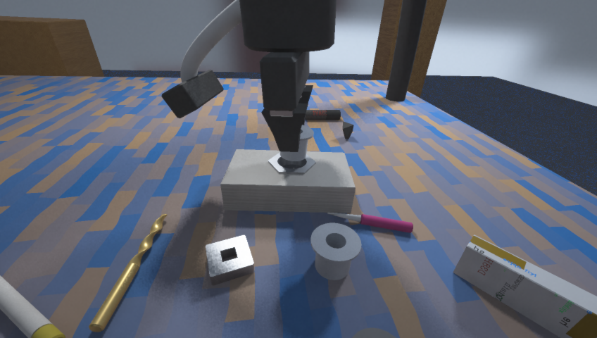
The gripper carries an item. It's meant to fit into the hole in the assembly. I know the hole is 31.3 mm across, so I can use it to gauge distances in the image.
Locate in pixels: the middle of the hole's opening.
(292, 161)

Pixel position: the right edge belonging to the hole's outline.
(306, 161)

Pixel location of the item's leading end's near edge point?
(292, 161)

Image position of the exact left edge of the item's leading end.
(279, 153)

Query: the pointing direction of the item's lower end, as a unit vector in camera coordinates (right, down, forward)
[-0.11, 0.85, 0.52]

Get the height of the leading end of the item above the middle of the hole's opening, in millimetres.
7.9

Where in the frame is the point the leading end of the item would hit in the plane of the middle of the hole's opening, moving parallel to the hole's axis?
(292, 161)
